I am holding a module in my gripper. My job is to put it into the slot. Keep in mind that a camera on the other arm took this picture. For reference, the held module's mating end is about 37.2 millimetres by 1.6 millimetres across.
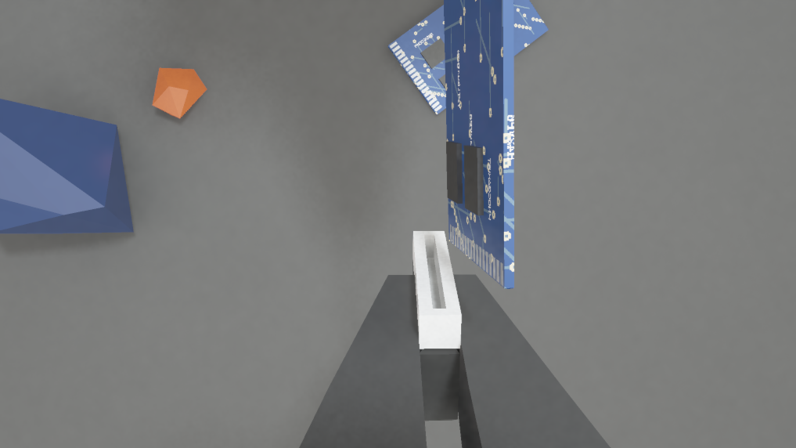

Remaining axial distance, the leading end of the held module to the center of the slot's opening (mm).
8.3 mm

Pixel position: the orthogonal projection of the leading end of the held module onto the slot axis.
(434, 230)

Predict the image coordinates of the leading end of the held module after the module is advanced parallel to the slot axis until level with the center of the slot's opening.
(474, 301)

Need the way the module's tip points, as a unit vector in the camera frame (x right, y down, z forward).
[0.04, 0.98, 0.19]

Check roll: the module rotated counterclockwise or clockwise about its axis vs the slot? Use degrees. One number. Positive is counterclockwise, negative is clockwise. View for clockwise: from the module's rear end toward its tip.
9

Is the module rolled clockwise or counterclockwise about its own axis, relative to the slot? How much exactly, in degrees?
counterclockwise, 9°

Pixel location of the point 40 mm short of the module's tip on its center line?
(473, 37)

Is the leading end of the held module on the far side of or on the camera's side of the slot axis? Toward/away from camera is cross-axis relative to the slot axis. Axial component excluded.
camera's side

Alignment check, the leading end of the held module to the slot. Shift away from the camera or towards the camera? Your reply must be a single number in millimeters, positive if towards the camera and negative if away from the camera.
-15.6

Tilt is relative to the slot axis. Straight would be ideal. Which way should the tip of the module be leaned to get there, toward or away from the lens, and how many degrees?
Away from the lens, 9°

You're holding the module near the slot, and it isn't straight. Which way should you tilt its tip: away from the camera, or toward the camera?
away

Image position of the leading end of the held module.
(476, 261)

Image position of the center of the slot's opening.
(433, 266)
